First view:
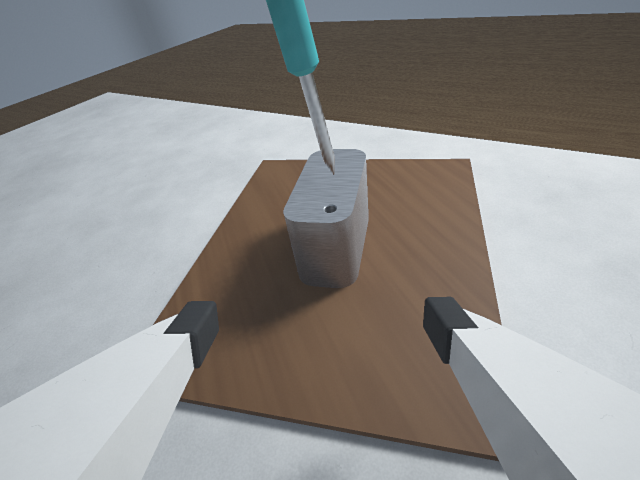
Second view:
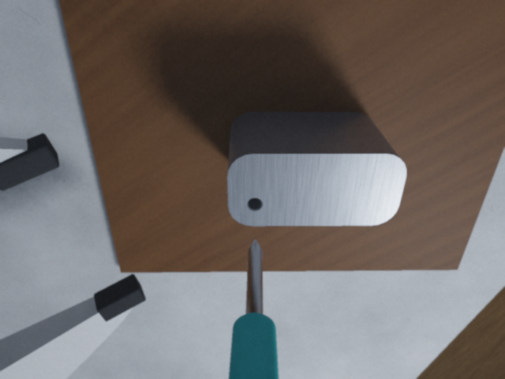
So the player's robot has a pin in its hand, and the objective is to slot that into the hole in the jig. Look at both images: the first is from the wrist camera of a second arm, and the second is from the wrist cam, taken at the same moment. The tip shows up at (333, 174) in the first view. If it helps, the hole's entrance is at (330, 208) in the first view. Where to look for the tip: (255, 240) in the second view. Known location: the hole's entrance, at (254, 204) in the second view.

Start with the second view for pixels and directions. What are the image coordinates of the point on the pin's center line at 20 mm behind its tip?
(254, 278)
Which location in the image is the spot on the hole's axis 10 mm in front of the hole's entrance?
(255, 221)
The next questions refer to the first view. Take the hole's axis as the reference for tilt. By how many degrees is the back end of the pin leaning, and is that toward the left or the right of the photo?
8°, toward the left.
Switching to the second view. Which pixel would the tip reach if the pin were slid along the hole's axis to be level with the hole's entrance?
(254, 211)
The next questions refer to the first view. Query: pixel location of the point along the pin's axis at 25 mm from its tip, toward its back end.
(315, 110)
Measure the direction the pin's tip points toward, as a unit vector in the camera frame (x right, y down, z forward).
[0.26, 0.72, 0.64]
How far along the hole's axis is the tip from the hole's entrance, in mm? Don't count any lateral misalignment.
16.3 mm
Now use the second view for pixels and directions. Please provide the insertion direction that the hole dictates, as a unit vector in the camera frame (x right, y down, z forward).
[-0.02, -0.53, 0.85]
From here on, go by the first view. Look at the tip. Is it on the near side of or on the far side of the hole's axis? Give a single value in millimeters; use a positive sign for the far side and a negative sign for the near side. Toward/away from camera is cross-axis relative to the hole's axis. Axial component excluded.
-0.9
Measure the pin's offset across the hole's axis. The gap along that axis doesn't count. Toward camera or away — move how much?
0.9 mm away from the camera.
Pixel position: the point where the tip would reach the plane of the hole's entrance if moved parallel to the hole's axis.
(337, 209)
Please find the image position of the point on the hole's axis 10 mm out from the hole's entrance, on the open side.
(327, 188)
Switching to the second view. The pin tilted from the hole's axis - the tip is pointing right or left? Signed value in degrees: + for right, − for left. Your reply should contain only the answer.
2
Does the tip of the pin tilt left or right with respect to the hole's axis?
right
